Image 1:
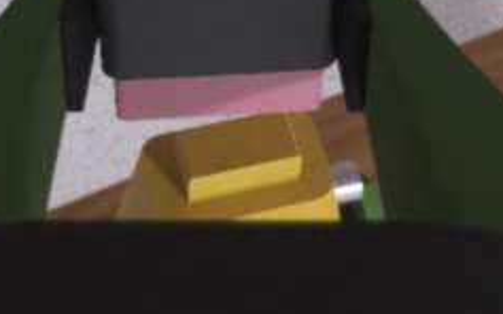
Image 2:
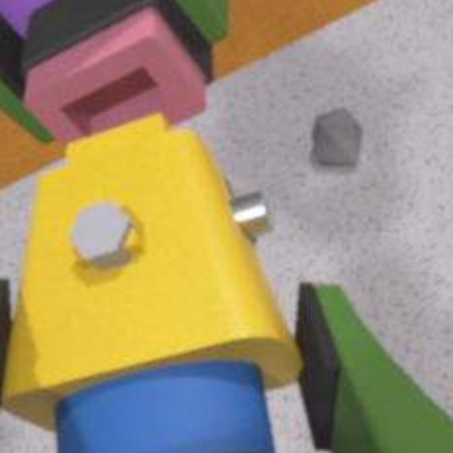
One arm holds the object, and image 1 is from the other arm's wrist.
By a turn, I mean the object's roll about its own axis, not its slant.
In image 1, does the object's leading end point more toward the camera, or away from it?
Toward
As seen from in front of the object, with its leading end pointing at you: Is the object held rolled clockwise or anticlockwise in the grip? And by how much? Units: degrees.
22° clockwise
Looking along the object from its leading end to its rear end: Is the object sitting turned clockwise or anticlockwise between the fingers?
Clockwise
